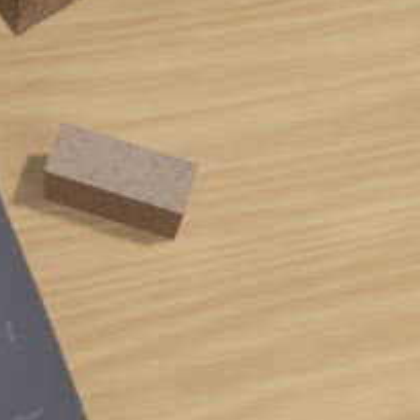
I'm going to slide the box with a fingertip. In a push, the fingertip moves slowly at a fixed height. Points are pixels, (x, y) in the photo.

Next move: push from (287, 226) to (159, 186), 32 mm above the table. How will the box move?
It slides along with almost no turn.
